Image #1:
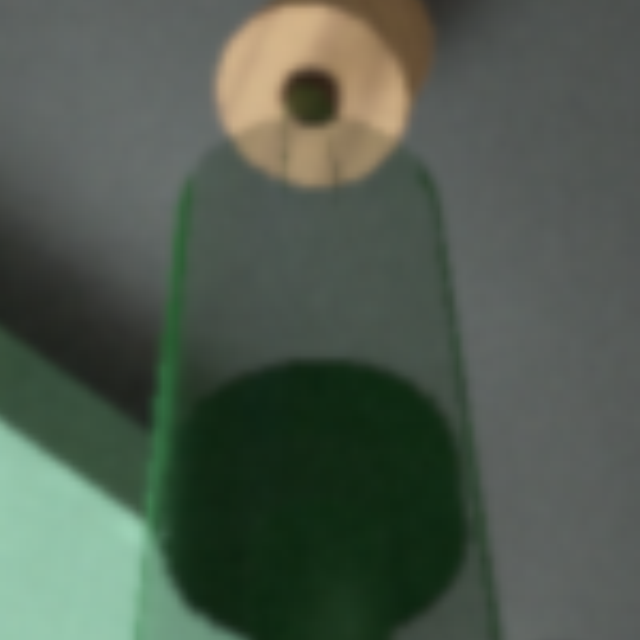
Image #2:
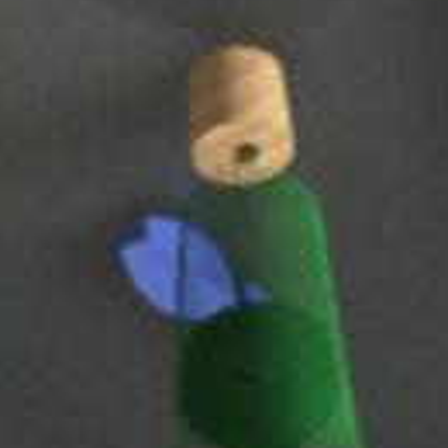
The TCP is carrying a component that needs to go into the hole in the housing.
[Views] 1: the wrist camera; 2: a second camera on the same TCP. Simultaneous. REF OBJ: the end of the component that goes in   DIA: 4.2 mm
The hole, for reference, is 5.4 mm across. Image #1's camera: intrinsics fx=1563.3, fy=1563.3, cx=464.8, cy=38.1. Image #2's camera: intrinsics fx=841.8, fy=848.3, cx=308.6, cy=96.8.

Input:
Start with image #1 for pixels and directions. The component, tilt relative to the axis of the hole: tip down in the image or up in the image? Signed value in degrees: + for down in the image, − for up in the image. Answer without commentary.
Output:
-13
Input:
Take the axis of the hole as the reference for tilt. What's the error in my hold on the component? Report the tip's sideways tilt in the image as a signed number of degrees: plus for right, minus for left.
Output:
-13°
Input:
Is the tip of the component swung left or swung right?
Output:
It's swung left.
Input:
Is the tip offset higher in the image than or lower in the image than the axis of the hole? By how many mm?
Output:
0 mm
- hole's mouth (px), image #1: [311, 97]
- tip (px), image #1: [307, 103]
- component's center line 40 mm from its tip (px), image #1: [315, 472]
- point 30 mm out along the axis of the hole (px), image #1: [205, 253]
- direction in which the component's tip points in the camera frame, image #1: [-0.10, -0.50, 0.86]
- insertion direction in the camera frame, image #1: [0.13, -0.29, 0.95]
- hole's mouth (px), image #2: [243, 153]
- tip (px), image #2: [245, 156]
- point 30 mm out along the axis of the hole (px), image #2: [265, 336]
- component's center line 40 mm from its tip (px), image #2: [258, 359]
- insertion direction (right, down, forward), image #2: [-0.15, -0.75, 0.65]
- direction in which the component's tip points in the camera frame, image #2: [-0.10, -0.50, 0.86]
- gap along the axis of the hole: 1 mm
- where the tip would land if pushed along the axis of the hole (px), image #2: [245, 152]
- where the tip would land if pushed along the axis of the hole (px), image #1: [309, 100]
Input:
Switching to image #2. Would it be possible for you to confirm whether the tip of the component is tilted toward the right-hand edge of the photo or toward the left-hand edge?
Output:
It is tilted toward the right-hand edge.
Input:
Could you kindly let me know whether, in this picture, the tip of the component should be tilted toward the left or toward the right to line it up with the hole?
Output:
The tip should be tilted toward the left.
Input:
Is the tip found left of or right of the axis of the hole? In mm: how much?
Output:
0 mm
